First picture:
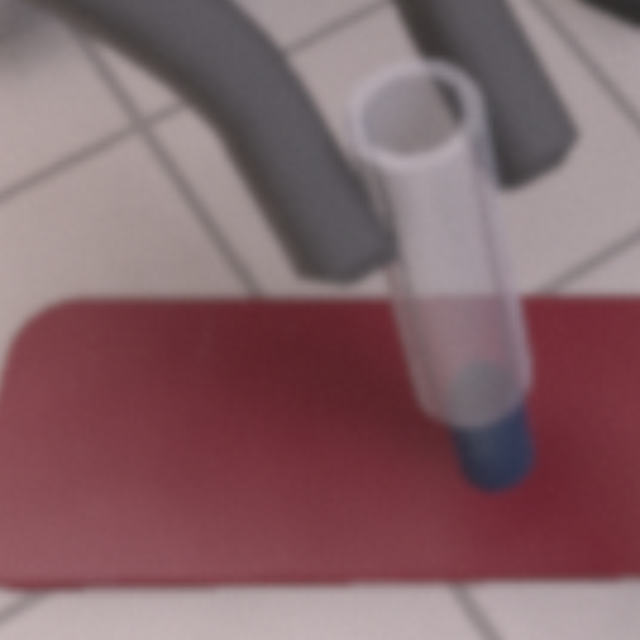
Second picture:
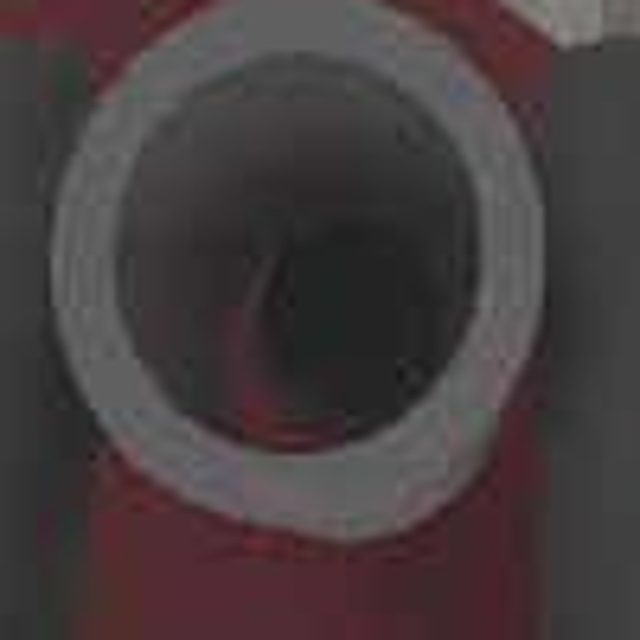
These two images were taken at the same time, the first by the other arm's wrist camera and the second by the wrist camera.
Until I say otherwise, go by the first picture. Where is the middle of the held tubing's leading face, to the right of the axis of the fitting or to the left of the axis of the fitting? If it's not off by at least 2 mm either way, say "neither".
neither
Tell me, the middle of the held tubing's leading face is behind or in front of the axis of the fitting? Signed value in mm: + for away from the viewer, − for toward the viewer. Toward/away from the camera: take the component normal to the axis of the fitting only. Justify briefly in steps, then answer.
Bottom at (474, 377), fitting at (481, 388)
Gap along the axis ≈ 0.1 mm
Pushed straight on, it lands at (474, 378)
Its miss has a component of 11.2 px away from the viewer
Scale that way ≈ 8.0 px/mm
Offset = 11.2 / 8.0 = 1.4 mm
Answer: +1.4
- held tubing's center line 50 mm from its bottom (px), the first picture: (415, 120)
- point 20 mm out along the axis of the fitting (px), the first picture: (460, 296)
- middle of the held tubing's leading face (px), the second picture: (349, 356)
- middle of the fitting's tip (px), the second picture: (351, 313)
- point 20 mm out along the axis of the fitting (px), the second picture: (336, 275)
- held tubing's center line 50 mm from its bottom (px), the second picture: (299, 251)
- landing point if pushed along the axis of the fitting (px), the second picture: (349, 356)
